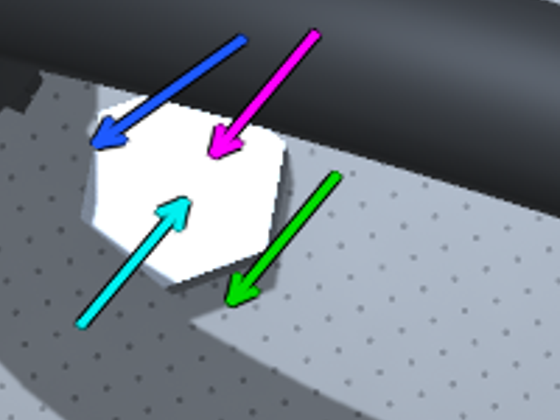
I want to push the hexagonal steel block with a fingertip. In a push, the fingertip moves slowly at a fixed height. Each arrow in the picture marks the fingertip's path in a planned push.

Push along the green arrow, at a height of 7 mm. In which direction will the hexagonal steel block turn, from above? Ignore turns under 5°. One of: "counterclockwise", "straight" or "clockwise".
clockwise
